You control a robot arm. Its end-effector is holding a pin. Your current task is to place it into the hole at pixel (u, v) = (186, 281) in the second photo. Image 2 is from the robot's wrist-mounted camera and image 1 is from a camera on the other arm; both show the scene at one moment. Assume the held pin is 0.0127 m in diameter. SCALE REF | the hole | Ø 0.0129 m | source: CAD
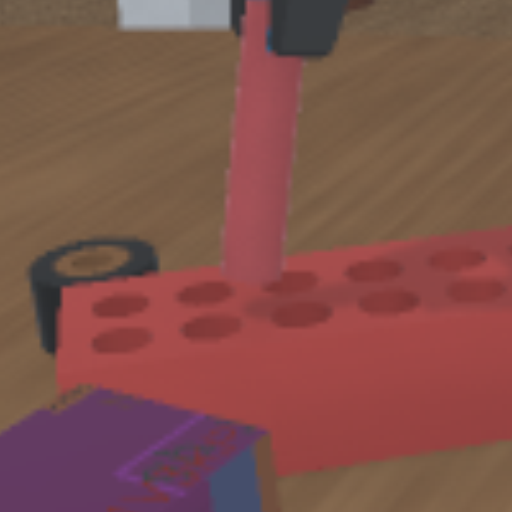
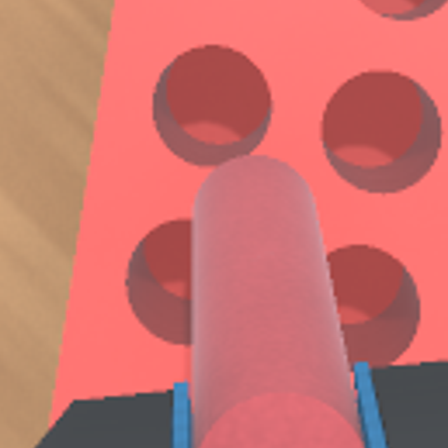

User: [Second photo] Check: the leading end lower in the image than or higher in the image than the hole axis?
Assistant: higher
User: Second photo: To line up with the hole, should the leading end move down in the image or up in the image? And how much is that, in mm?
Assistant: 8 mm down
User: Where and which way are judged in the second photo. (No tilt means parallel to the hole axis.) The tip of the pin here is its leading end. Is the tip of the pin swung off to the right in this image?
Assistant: No.
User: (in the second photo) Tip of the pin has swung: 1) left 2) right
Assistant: 1
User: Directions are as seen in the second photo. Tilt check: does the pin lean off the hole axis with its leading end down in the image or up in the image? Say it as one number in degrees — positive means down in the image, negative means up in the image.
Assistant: -11.7
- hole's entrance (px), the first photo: (300, 314)
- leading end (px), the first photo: (251, 274)
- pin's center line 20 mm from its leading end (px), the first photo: (259, 178)
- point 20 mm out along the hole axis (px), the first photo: (291, 221)
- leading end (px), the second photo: (254, 215)
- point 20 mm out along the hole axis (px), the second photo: (176, 317)
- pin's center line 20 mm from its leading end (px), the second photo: (262, 290)
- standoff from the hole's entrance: 8 mm
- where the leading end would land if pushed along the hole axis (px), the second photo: (255, 206)
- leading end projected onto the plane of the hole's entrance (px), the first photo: (255, 309)
